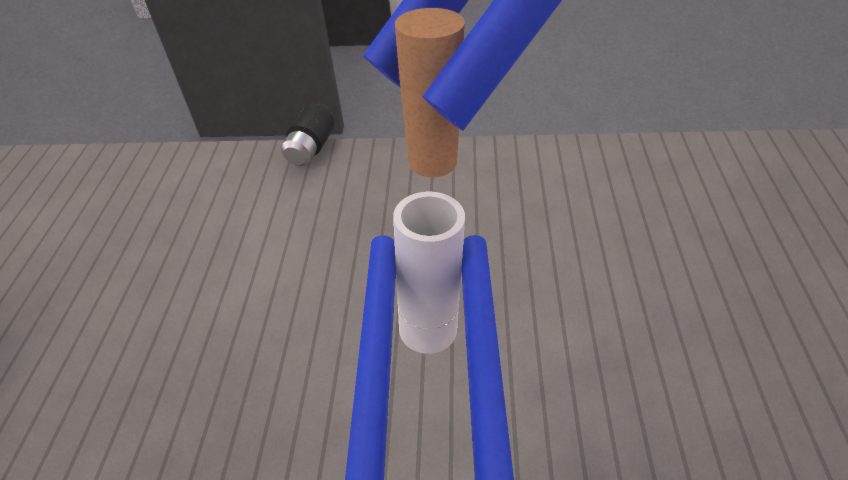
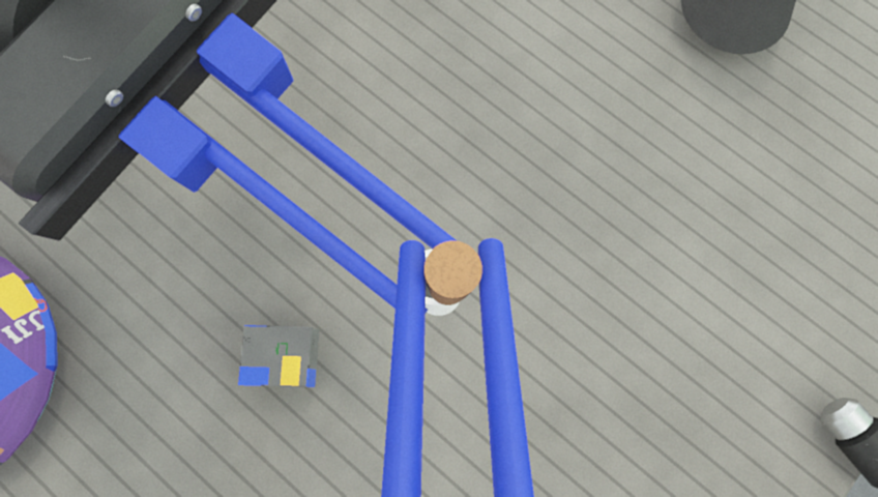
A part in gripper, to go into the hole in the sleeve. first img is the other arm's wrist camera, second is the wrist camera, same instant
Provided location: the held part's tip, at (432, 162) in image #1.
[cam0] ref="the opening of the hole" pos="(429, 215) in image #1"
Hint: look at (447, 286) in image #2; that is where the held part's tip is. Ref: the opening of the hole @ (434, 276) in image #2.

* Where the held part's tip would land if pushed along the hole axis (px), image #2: (448, 290)
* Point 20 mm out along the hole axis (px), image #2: (432, 266)
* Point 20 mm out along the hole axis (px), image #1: (429, 143)
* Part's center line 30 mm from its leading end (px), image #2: (453, 269)

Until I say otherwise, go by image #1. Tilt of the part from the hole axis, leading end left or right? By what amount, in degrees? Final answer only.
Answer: Right, 2°

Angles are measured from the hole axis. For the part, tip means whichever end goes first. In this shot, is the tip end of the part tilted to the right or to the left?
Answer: It's tilted to the right.

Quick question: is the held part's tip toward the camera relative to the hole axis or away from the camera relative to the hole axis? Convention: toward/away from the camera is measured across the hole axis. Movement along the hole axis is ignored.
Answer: Away

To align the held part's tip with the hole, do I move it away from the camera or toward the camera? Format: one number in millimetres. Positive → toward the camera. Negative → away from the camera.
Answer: 5.4
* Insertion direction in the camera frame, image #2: [0.02, 0.18, 0.98]

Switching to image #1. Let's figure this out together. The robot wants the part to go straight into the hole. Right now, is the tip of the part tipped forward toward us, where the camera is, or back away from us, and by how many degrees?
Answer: Forward toward us, 2 degrees.

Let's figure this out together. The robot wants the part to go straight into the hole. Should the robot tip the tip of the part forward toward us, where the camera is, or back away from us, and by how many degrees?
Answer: Back away from us, 2 degrees.
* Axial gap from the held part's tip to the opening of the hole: 10.7 mm
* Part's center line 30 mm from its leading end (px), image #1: (429, 28)
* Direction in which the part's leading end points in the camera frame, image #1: [0.03, 0.72, 0.70]

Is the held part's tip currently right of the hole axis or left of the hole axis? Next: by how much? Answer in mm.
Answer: Right, 0.7 mm

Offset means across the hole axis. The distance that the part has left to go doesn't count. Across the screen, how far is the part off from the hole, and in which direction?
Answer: 0.7 mm to the right
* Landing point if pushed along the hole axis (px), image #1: (432, 199)
